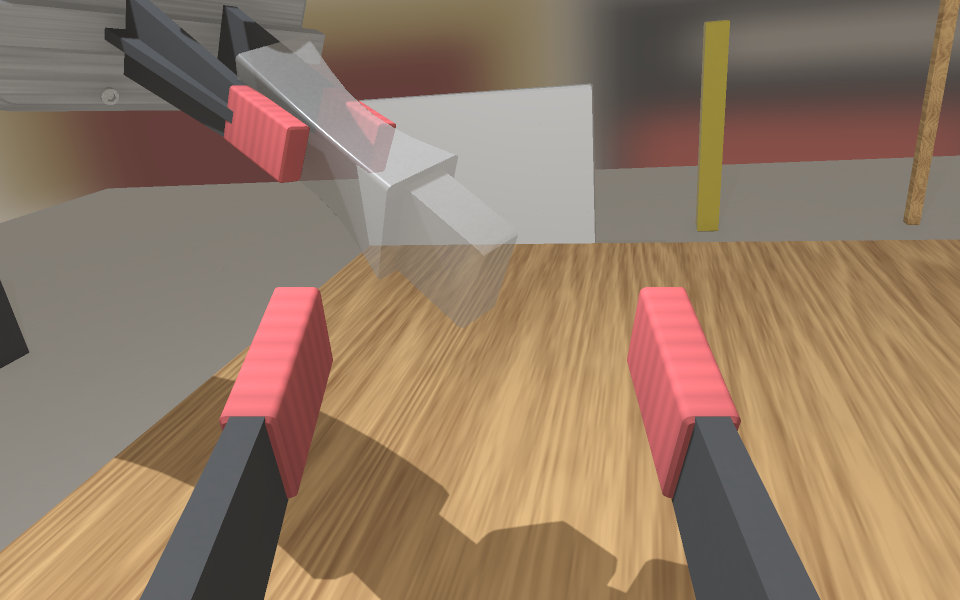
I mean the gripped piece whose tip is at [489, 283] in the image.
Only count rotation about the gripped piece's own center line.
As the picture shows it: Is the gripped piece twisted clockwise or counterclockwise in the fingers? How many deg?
18° counterclockwise

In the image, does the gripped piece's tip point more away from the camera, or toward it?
Toward

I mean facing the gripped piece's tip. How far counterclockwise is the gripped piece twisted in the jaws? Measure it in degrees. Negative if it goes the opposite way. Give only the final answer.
+18
